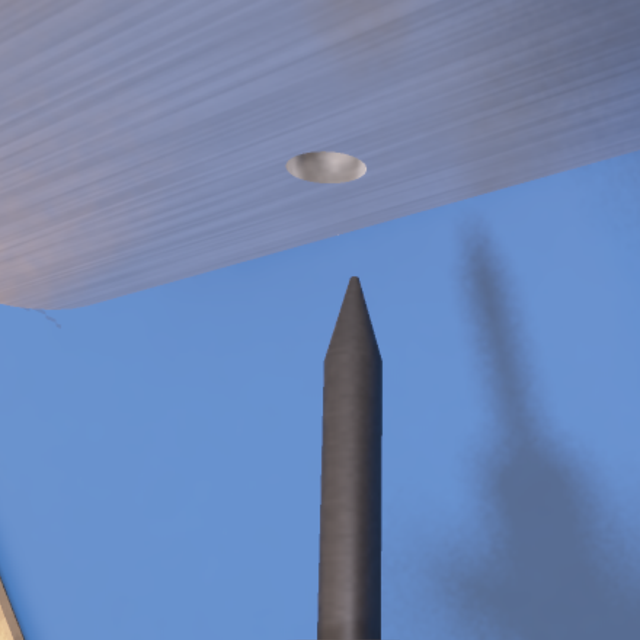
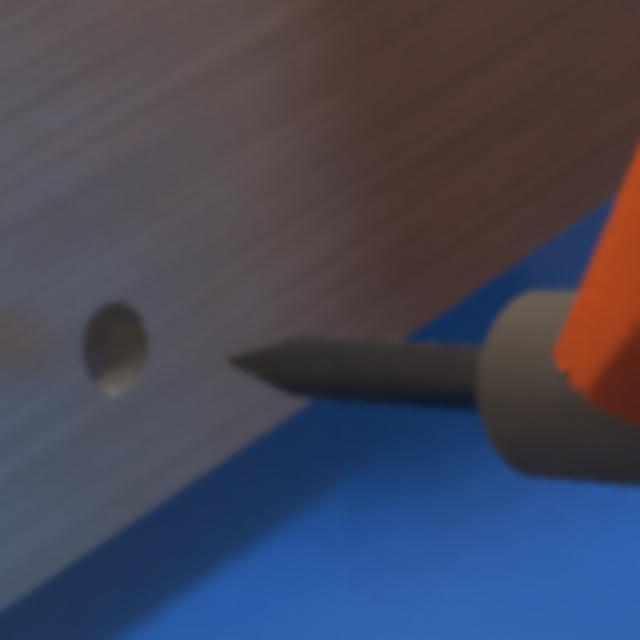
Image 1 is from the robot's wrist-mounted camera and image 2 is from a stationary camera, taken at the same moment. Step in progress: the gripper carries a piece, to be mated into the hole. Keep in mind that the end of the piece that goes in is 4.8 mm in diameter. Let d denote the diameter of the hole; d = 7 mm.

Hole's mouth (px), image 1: (326, 168)
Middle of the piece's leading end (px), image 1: (354, 277)
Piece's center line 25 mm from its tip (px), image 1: (349, 591)
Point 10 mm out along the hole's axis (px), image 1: (321, 277)
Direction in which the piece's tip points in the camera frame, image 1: [0.01, -0.93, 0.37]
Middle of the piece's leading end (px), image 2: (231, 361)
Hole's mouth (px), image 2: (115, 347)
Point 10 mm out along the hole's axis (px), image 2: (206, 353)
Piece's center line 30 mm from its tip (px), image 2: (533, 383)
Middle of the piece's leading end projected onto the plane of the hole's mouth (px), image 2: (140, 355)
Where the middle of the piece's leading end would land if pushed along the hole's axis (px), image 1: (357, 168)
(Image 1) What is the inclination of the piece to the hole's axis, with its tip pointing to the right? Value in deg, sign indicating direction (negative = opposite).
-1
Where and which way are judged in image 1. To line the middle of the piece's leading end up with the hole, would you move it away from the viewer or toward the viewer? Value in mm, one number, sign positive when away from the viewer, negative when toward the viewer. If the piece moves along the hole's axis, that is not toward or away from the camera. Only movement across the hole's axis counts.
0.2
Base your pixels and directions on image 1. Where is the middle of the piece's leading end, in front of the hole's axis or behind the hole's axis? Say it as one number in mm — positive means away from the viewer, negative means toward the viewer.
-0.2
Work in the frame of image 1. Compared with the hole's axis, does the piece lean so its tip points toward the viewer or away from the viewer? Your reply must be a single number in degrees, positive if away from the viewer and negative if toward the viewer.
0
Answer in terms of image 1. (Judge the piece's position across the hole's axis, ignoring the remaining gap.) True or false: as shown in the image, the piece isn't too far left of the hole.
True
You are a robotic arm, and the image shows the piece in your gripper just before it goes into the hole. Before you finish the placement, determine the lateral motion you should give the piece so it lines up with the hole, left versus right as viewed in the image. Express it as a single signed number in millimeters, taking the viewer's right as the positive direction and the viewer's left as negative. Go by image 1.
-2.7 mm
